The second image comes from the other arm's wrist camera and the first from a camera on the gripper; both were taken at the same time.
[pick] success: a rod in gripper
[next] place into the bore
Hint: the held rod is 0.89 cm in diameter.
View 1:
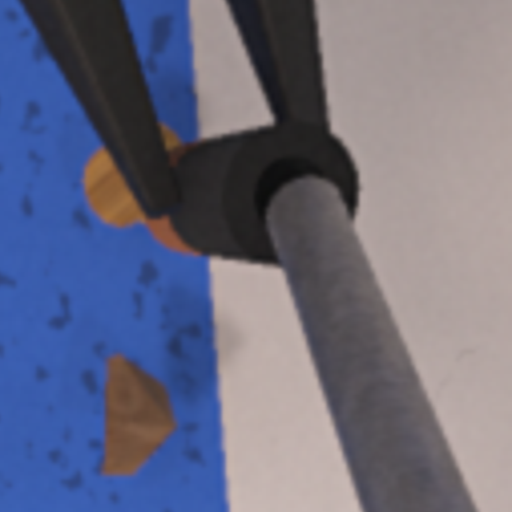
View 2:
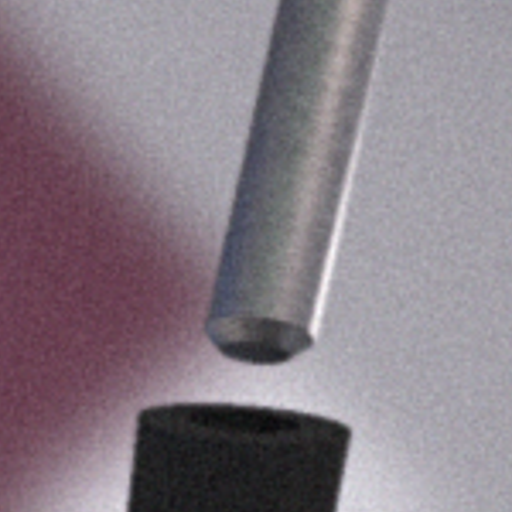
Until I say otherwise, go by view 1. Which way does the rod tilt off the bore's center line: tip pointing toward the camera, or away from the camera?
Away
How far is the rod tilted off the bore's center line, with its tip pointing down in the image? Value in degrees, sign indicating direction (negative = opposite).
-25
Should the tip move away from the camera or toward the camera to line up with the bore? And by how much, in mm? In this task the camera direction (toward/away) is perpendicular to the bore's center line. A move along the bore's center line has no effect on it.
Away, 0.2 mm
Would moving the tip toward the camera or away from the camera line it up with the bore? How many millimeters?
Away, 0.2 mm
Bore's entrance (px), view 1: (291, 195)
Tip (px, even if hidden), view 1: (302, 207)
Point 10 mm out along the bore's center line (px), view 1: (317, 194)
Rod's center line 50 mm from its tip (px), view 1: (396, 456)
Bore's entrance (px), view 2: (242, 421)
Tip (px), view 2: (254, 353)
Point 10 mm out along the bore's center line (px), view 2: (261, 297)
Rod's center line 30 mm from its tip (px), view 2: (333, 5)
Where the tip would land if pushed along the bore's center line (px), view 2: (244, 418)
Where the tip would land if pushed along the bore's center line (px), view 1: (289, 207)
